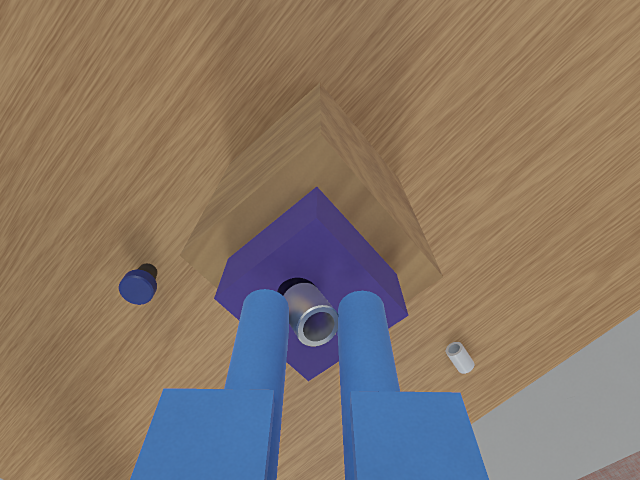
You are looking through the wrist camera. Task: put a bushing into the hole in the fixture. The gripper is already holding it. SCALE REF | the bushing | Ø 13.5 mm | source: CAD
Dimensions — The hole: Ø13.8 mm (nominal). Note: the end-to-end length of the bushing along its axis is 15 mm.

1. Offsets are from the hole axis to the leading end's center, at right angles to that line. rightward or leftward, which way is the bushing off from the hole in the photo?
rightward
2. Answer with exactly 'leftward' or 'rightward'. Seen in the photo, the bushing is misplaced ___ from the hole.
rightward
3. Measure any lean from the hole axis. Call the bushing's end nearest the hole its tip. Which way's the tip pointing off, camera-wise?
Away from the camera.
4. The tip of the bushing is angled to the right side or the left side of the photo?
It is angled to the left side.
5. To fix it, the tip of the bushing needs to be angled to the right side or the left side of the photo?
It needs to be angled to the right side.
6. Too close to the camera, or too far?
Too close.
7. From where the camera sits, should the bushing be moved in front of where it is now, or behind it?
behind
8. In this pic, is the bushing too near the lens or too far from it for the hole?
Too near
